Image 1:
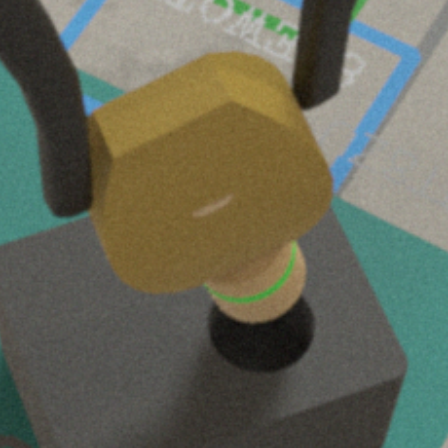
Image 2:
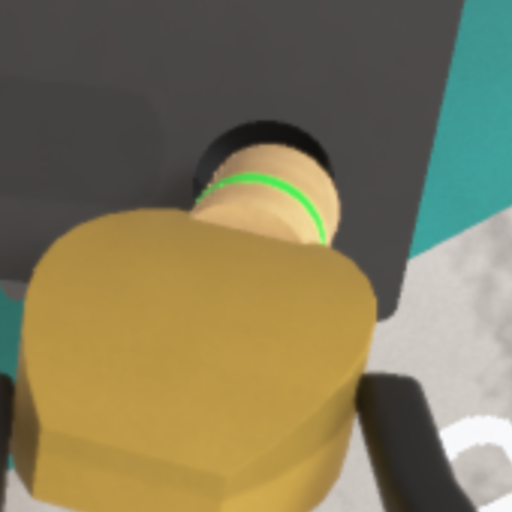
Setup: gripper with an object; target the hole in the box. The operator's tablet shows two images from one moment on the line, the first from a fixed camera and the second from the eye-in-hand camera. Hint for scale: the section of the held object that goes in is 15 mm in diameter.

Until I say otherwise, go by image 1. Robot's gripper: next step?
Tilt the object's rear end 13° right and 11° farther from the camera, pivoting on its leading end. Shift the object 1.4 mm right and 2.1 mm closer to the camera. Then slide it straight in.
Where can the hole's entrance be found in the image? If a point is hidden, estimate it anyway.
(261, 324)
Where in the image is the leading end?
(257, 276)
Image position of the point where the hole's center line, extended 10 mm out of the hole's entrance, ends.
(265, 294)
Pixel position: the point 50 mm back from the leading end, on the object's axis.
(182, 142)
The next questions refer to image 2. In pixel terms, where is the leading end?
(274, 204)
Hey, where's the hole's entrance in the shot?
(263, 187)
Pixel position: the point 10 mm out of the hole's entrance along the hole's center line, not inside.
(271, 220)
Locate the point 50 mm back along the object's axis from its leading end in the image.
(161, 421)
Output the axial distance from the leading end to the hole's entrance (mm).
11.4 mm
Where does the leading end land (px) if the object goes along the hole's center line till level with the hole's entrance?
(264, 167)
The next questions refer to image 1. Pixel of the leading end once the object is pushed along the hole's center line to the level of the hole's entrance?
(253, 312)
